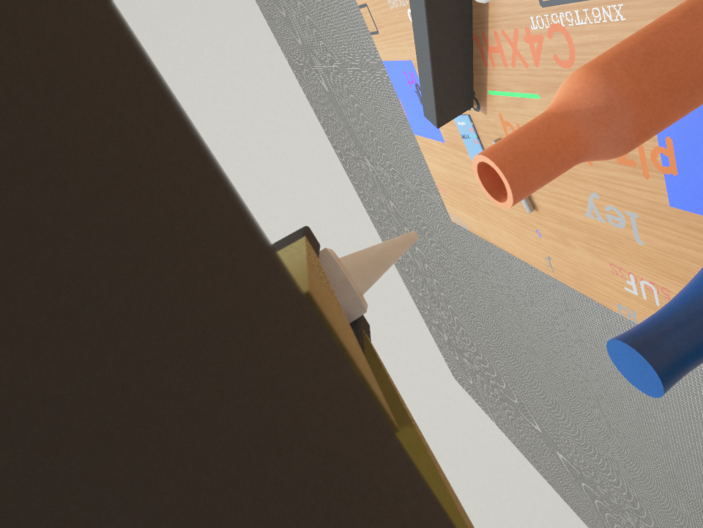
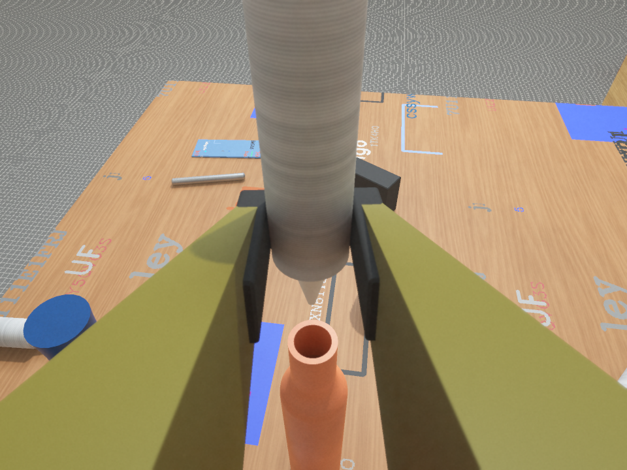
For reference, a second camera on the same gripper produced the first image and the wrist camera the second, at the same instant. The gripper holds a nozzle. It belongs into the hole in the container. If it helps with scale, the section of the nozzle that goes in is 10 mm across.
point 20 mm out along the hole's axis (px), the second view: (311, 300)
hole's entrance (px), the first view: (491, 182)
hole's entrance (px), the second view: (312, 341)
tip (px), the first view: (416, 234)
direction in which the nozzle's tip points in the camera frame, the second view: [0.01, 0.69, 0.72]
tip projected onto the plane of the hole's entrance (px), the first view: (496, 183)
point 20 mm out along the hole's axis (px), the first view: (420, 228)

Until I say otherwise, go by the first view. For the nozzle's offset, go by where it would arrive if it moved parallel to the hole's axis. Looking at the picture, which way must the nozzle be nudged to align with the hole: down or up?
Up

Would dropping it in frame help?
No

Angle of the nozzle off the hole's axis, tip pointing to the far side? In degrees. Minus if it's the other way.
0
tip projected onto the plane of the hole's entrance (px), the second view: (312, 346)
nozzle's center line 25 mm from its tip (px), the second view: (310, 231)
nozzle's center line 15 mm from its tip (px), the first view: (360, 270)
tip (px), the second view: (311, 301)
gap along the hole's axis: 22 mm

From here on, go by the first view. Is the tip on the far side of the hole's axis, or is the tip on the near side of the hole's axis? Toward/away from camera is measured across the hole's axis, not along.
near side

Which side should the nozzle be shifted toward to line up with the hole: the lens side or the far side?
the far side

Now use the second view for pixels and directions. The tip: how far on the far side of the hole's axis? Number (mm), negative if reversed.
-2
